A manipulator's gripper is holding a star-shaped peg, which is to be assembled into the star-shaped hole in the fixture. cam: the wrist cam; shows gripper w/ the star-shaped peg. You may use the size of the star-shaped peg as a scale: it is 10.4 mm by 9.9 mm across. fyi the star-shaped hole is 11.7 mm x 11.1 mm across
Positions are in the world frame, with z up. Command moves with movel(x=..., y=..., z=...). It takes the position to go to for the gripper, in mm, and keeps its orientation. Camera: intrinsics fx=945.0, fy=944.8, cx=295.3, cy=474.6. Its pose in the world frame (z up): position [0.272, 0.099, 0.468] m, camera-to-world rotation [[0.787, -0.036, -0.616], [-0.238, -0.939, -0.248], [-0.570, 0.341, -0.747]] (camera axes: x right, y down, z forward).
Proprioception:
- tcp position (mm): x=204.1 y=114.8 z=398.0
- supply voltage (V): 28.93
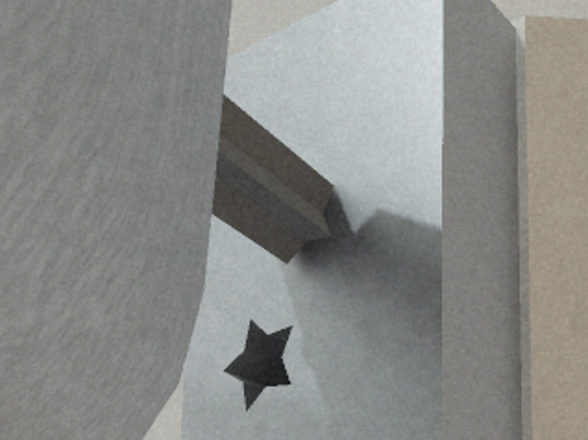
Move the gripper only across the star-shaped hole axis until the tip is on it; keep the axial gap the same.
movel(x=198.8, y=100.5, z=405.9)
